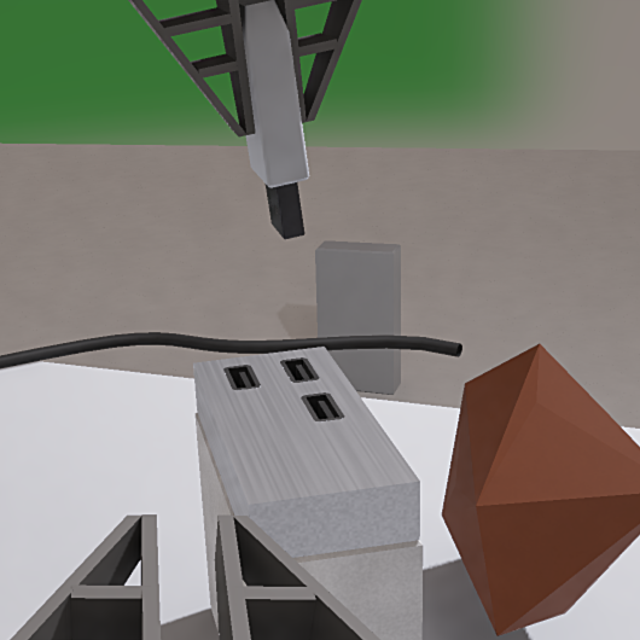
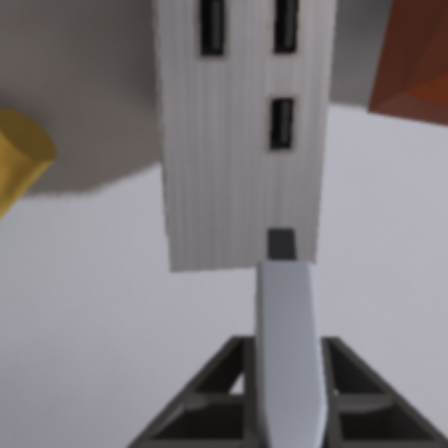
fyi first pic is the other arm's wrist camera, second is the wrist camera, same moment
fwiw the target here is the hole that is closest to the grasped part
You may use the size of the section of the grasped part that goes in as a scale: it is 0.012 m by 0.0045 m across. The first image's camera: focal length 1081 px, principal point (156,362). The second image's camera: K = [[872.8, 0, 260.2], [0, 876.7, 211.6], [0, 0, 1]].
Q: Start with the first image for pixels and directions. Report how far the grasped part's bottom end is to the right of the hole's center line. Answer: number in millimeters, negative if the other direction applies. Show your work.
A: Tip at (288,229), hole at (322,407)
Gap along the axis ≈ 42.1 mm
Pushed straight in, it lands at (295,412)
Its miss has a component of 27.1 px left
Scale that way ≈ 4.52 px/mm
Offset = 27.1 / 4.52 = 6.0 mm
So: -6.0
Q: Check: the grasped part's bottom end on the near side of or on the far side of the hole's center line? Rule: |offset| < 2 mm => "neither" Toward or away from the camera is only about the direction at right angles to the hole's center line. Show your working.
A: The first image: tip at (288,229), hole at (322,407)
The second image: tip at (279,256), hole at (281,124)
Let g be the gap along the axis, d the offset away from the first image's camera, and s the offset to the right in the first image
s ≈ -6.0 mm
In the first image it looks 36.9 mm out along the axis: 0.9 g + 0.43 d + 0.01 s = 36.9
In the second image it looks 20.9 mm out along the axis: 0.51 g - 0.75 d + 0.42 s = 20.9
Solving: g = 42.3 mm, d = -2.5 mm
So: near side
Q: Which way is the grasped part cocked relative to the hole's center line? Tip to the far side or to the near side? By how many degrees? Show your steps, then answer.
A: Tip at (288,229)
30 mm back along its center line: (266,85)
If it were straight, that would be at (282,82)
The difference has a component of 0.8 px to the near side
At about 0.81 px/mm, that's 0.8 / 0.81 = 1.0 mm
Its back end leans asin(1.0 / 30) = 2° that way, so its tip points to the far side
So: 2 degrees to the far side
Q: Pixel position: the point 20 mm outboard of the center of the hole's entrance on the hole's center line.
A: (319,323)
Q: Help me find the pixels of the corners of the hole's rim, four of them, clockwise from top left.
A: (305,397), (325,394), (339,417), (318,419)
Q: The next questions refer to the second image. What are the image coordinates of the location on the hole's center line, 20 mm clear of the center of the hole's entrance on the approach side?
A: (296,177)
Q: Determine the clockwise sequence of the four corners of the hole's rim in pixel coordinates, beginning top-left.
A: (271,98), (294,97), (291,149), (269,150)
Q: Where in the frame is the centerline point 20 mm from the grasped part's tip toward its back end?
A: (283,340)
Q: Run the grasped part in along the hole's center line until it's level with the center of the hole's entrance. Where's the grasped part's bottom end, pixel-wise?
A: (250,129)
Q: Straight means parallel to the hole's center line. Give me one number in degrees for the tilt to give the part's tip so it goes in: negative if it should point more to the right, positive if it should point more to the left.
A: +6°
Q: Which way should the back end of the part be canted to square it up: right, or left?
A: It should be canted right.
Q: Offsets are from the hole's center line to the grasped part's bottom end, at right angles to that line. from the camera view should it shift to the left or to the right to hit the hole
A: to the right
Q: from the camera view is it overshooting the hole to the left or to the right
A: to the left
